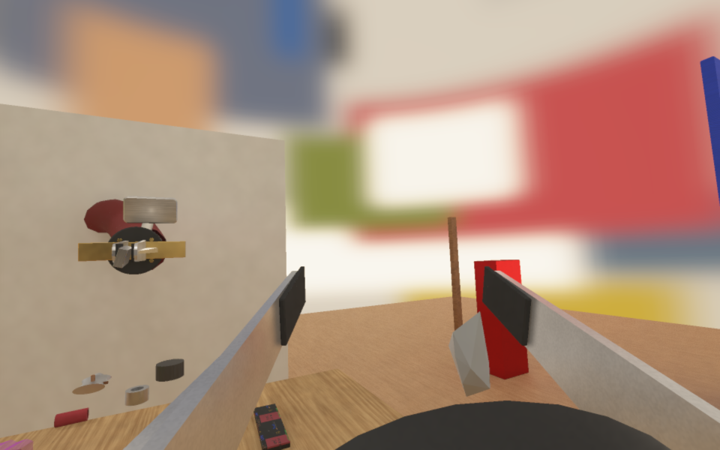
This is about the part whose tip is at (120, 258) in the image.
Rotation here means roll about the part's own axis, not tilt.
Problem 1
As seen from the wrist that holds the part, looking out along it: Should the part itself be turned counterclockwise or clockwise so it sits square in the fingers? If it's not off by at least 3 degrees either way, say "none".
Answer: Clockwise
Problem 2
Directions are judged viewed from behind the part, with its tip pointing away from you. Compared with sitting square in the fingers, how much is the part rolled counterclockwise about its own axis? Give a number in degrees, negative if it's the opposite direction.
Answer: 16
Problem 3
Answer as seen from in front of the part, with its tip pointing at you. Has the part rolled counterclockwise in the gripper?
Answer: No
